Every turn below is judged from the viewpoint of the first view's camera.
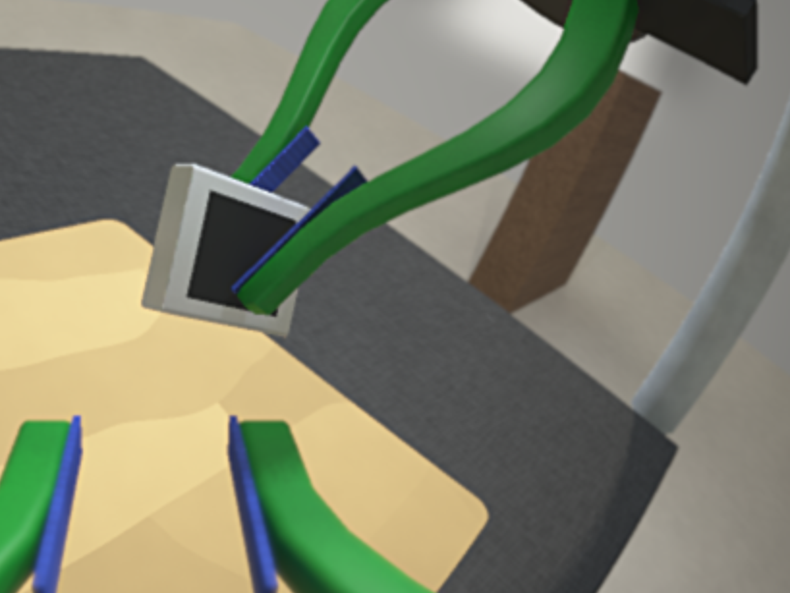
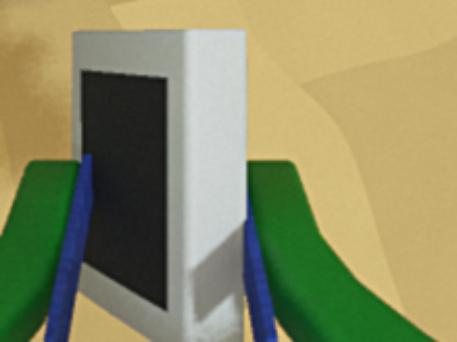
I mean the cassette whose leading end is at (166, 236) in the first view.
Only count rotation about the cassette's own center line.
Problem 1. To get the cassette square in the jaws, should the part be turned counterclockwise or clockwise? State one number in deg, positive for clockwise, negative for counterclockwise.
30
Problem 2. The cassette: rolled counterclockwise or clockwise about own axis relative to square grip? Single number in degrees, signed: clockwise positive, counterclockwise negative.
-30
